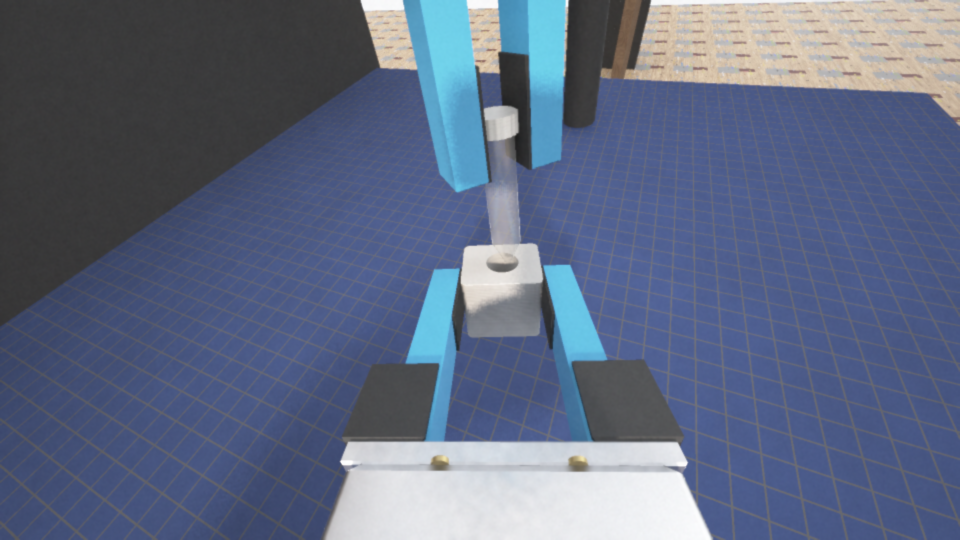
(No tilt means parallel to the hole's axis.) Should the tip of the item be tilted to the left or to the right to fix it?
The tip should be tilted to the left.
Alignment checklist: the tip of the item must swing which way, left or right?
left
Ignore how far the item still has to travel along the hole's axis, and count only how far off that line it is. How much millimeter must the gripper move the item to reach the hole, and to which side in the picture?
2.9 mm to the left
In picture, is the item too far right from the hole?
Yes
